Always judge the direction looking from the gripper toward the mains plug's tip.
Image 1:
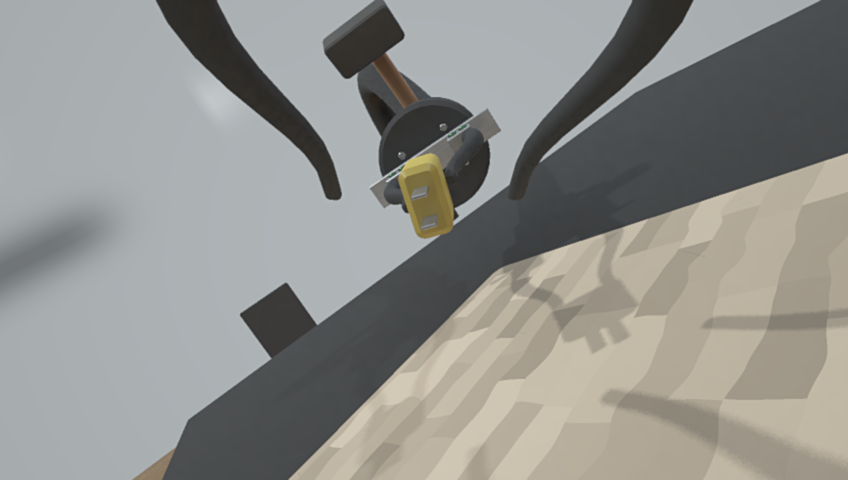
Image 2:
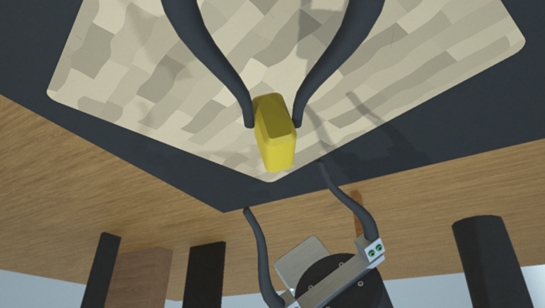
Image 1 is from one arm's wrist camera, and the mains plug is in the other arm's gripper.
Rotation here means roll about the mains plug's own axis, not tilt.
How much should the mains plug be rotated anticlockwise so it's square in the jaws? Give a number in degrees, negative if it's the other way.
-16.7
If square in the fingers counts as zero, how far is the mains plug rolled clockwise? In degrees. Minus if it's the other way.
-16.7
